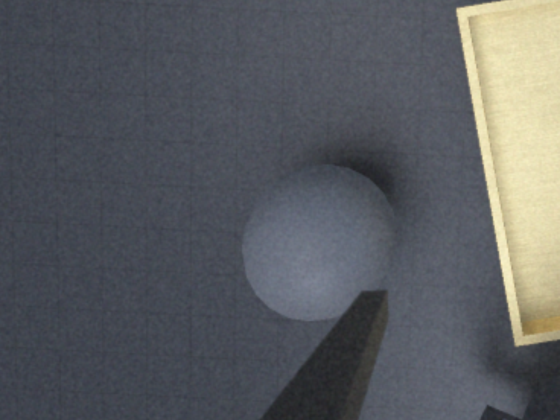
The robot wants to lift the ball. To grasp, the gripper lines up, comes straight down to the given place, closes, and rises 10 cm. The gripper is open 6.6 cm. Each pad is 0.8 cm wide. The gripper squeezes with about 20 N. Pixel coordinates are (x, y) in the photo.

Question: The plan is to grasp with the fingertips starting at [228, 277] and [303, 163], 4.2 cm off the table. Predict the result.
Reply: It slips out as the fingers close.
